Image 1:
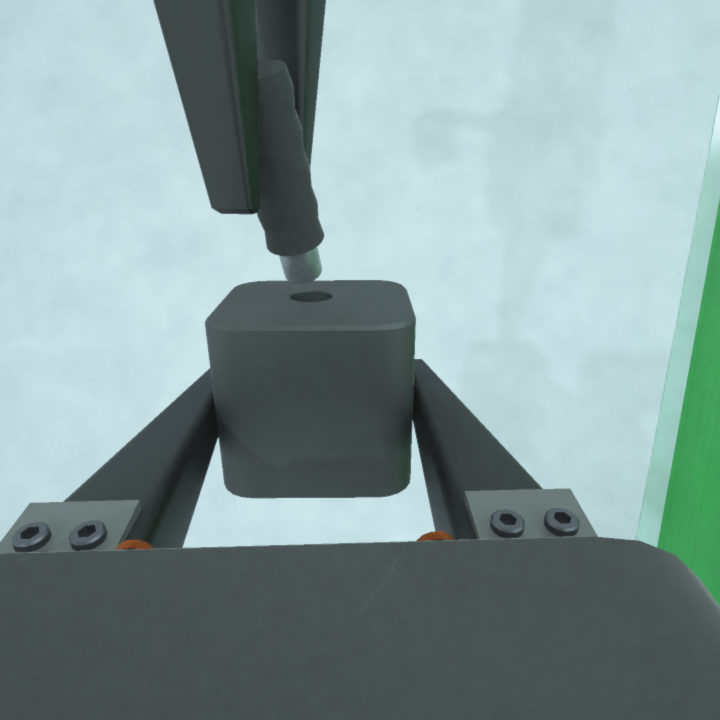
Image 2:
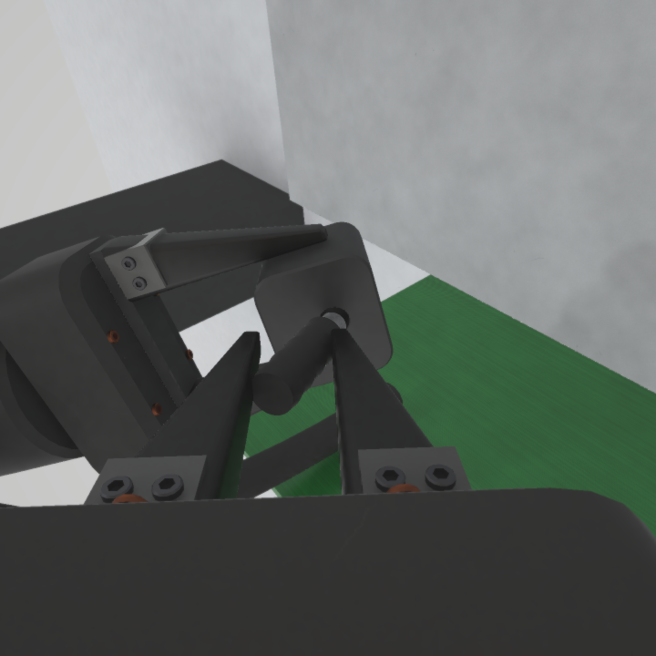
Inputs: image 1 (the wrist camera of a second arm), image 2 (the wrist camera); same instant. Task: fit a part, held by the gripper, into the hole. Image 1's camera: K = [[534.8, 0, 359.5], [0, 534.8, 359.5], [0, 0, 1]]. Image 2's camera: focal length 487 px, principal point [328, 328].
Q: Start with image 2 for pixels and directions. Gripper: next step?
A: Swing the part's tail end 23° right and 3° away from the camera, pivoting on its tip. Shift the part 0.0015 m away from the camera. Then slide it straight in.

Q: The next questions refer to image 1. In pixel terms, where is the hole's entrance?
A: [311, 295]

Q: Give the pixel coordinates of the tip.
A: [303, 273]

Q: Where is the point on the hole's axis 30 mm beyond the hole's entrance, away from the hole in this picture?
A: [305, 164]

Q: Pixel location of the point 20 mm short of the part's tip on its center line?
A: [284, 195]

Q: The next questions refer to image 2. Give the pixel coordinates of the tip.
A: [333, 324]

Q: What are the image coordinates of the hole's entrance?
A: [334, 321]

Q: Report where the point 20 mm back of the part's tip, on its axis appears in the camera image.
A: [309, 351]

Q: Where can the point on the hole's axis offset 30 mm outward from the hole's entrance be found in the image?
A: [338, 367]

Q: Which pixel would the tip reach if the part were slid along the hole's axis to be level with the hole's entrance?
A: [333, 317]

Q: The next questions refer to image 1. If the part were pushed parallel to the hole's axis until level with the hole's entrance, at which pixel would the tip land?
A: [304, 295]

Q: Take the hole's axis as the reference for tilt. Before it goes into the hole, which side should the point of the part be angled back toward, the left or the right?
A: It should be angled back toward the left.

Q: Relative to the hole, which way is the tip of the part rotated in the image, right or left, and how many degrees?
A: Right, 10 degrees
